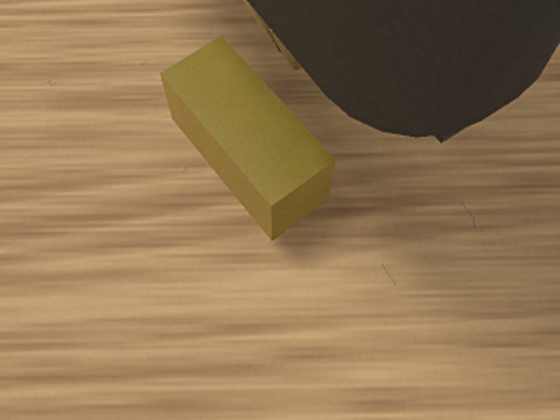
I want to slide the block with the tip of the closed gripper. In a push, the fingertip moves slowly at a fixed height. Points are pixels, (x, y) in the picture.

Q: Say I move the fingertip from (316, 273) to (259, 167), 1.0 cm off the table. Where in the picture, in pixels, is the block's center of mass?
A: (246, 137)

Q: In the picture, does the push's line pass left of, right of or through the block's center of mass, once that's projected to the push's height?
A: Through it

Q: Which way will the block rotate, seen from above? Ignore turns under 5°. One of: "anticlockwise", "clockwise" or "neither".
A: neither
